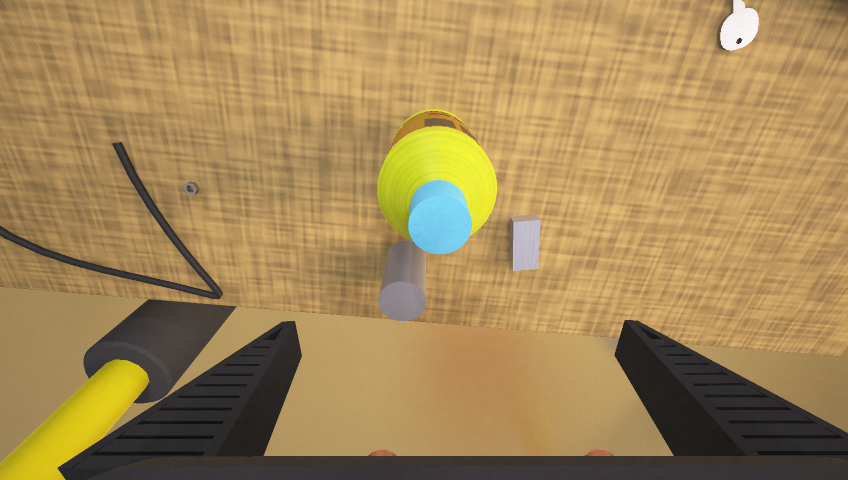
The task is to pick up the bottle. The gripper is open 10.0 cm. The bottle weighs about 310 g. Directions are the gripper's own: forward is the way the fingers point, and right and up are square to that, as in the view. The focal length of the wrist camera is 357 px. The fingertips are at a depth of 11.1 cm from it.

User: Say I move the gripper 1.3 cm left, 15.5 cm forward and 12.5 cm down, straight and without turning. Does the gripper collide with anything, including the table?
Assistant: No

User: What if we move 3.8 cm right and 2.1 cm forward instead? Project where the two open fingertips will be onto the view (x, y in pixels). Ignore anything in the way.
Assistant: [420, 299] and [696, 298]

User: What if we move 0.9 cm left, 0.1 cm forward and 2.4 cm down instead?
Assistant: [284, 392] and [575, 392]

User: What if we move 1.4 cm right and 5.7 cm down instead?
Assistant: [359, 455] and [622, 455]

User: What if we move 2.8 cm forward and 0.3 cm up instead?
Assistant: [321, 282] and [584, 281]

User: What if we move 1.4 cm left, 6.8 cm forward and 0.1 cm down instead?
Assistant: [314, 245] and [520, 244]

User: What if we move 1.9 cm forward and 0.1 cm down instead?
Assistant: [316, 305] and [592, 304]

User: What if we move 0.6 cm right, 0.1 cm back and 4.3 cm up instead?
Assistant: [295, 212] and [685, 210]

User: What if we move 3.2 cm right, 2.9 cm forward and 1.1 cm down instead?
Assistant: [407, 309] and [659, 308]
